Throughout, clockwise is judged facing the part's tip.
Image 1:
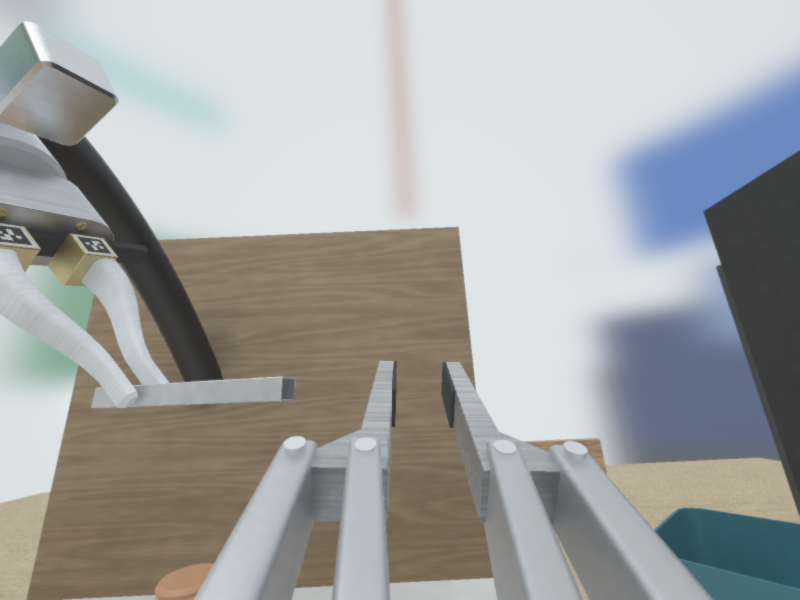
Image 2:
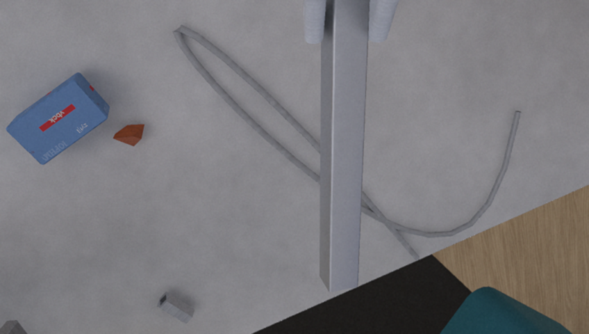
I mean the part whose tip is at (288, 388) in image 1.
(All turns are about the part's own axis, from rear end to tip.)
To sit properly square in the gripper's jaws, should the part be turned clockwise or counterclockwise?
counterclockwise
